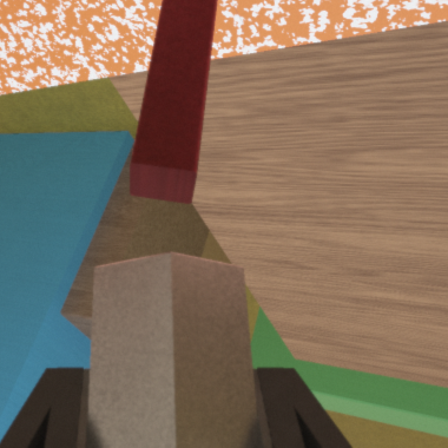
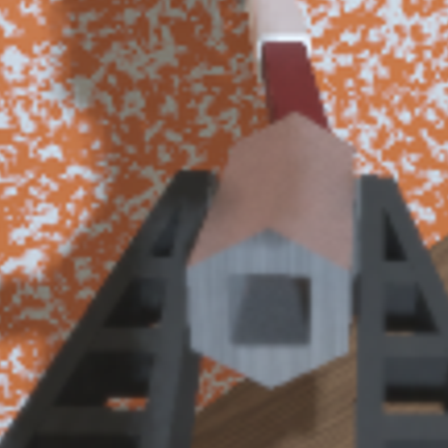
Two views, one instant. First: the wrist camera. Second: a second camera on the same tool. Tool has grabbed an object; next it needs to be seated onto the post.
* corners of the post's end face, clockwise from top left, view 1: (129, 162), (197, 172), (191, 204), (129, 195)
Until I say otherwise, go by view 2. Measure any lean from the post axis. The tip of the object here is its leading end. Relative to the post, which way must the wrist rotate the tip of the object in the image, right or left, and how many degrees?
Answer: Left, 8.0 degrees
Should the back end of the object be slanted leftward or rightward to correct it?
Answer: It should be slanted rightward.
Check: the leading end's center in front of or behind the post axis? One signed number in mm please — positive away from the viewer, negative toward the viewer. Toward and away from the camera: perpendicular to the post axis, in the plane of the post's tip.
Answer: -3
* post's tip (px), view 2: (304, 156)
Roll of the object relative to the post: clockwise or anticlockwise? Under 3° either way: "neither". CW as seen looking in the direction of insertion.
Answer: neither
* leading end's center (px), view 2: (295, 176)
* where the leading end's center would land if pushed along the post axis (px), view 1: (178, 195)
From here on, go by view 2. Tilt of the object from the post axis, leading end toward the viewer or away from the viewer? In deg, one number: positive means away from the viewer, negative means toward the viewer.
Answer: 5.3
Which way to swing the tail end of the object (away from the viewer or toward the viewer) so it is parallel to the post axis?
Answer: away
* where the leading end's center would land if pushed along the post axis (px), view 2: (289, 143)
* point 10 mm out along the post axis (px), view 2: (309, 181)
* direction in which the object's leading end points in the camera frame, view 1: [0.00, -0.85, 0.52]
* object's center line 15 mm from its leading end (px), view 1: (170, 399)
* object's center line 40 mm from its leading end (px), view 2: (271, 300)
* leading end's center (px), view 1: (167, 279)
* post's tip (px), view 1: (161, 184)
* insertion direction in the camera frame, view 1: [0.15, -0.81, 0.57]
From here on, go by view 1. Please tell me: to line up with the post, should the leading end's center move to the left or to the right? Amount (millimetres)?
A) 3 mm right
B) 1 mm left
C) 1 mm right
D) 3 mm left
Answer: D
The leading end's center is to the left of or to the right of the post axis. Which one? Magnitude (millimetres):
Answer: right, 3 mm
